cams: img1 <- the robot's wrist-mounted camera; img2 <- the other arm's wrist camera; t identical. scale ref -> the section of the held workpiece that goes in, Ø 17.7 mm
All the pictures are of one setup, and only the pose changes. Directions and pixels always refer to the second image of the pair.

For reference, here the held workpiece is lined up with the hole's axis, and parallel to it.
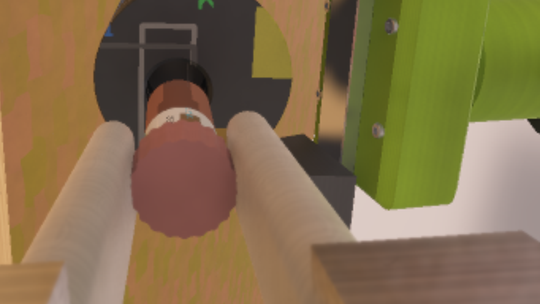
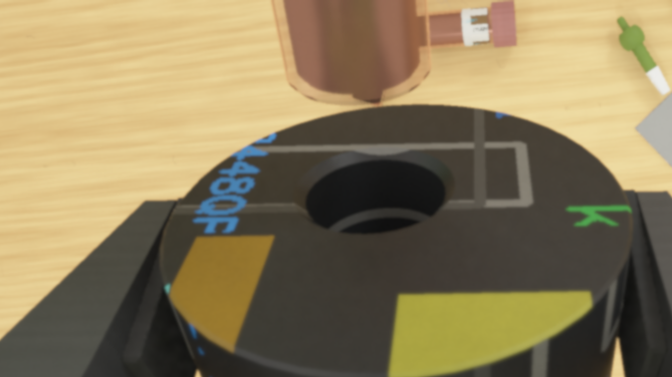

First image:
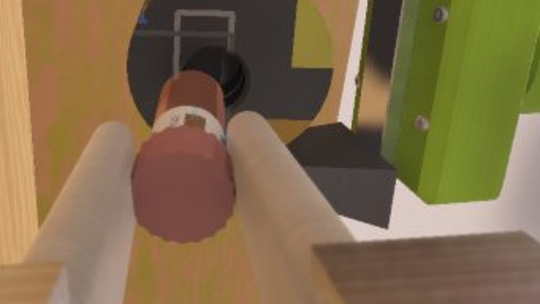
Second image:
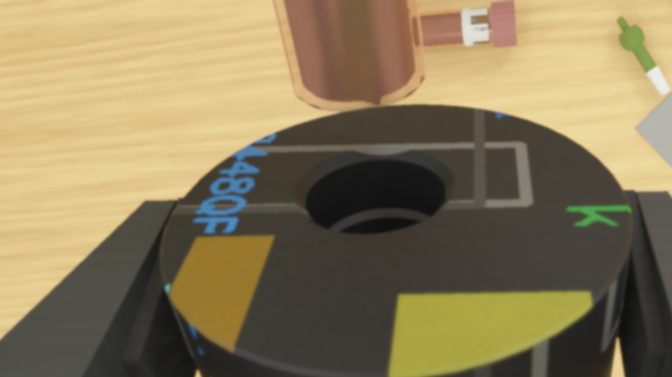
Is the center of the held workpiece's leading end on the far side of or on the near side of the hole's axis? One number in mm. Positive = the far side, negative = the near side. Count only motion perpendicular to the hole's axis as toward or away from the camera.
6.3
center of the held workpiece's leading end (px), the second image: (361, 87)
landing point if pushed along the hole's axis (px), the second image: (371, 163)

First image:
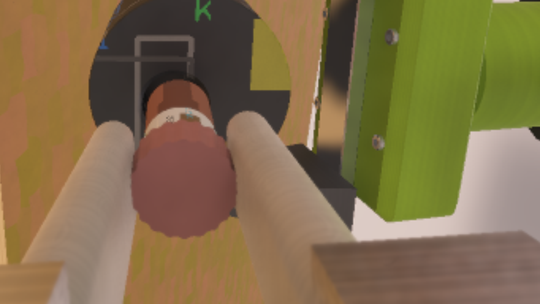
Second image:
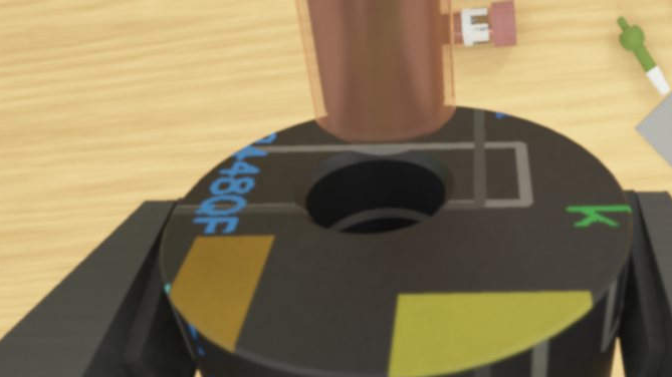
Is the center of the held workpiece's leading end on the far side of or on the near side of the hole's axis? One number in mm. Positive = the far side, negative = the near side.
-1.3
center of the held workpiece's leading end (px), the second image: (386, 114)
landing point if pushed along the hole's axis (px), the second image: (394, 190)
